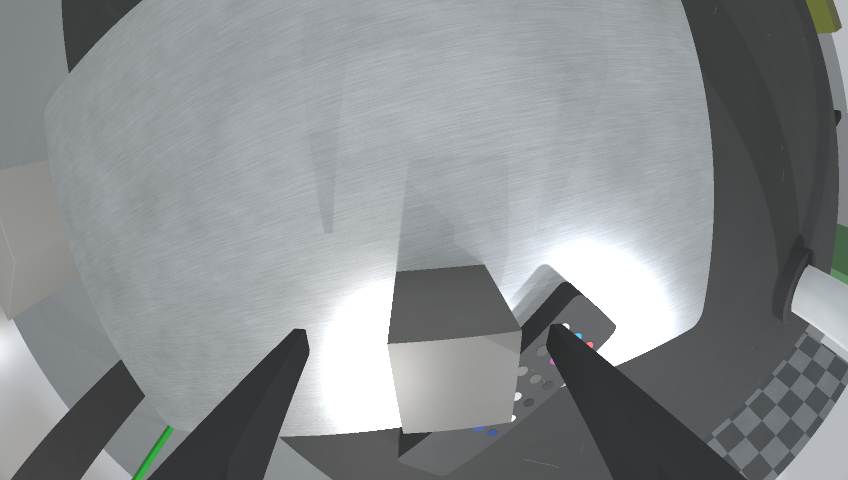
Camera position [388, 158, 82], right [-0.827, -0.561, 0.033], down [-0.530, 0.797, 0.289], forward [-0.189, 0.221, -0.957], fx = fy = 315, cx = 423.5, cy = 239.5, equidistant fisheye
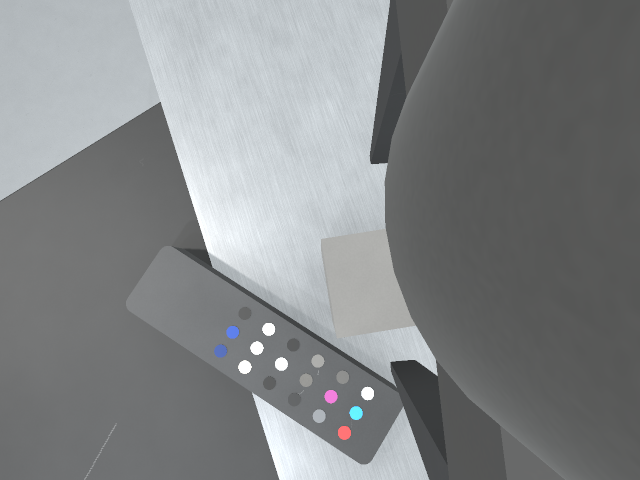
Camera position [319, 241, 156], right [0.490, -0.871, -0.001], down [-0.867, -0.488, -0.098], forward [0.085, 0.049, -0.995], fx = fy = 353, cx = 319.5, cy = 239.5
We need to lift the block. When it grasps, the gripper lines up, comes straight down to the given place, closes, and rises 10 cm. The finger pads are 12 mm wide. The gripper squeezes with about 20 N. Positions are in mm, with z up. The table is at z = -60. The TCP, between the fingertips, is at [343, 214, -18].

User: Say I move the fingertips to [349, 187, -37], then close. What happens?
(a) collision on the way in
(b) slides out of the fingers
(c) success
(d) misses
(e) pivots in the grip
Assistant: d
